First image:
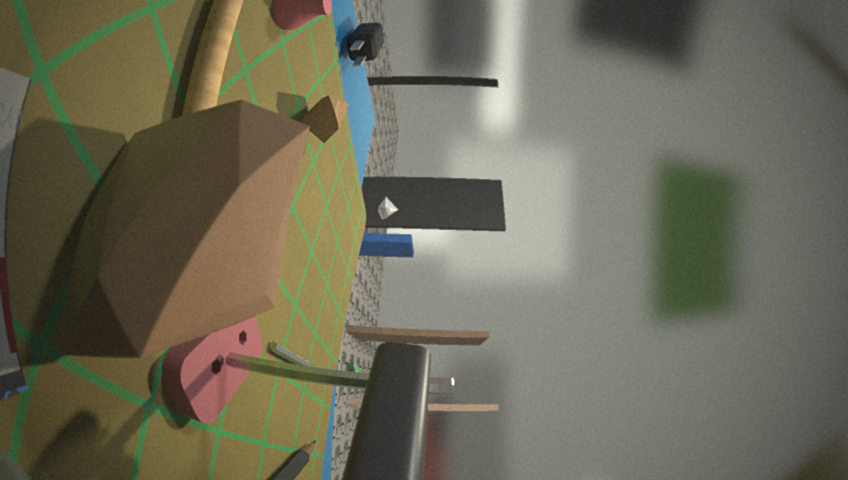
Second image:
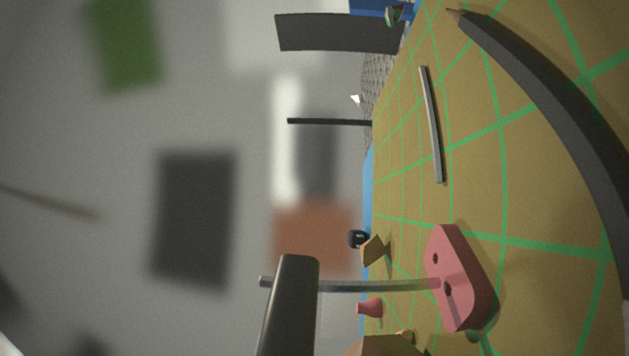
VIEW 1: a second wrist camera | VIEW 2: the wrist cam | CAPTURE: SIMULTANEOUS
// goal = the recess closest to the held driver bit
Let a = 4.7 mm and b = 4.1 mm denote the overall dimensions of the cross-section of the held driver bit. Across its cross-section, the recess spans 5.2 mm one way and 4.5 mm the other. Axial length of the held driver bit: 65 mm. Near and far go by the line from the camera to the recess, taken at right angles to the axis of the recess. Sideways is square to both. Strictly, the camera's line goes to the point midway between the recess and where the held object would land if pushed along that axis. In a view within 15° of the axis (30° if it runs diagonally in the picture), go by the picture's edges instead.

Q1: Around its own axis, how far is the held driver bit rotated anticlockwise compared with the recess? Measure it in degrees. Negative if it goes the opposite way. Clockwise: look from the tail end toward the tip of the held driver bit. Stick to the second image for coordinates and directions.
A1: 5.1
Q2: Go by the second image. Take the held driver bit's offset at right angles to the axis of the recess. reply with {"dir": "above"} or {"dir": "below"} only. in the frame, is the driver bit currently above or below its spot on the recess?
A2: {"dir": "above"}
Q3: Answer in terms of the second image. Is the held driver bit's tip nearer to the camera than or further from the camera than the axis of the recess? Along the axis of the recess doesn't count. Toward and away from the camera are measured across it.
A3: Further
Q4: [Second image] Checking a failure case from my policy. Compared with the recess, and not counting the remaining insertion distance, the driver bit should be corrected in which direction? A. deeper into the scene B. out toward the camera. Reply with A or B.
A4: B
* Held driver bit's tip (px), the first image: (229, 359)
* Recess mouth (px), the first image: (216, 367)
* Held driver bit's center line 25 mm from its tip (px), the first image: (303, 373)
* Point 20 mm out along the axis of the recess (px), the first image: (273, 380)
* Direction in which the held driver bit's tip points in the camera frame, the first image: [-1.00, -0.03, 0.04]
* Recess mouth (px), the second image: (448, 290)
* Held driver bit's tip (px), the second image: (438, 282)
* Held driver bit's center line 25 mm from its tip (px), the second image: (374, 286)
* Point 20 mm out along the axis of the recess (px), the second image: (397, 294)
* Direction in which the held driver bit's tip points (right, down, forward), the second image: [1.00, 0.03, -0.05]
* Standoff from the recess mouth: 2 mm
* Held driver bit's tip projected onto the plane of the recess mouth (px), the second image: (444, 282)
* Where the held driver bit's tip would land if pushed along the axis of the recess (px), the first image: (223, 358)
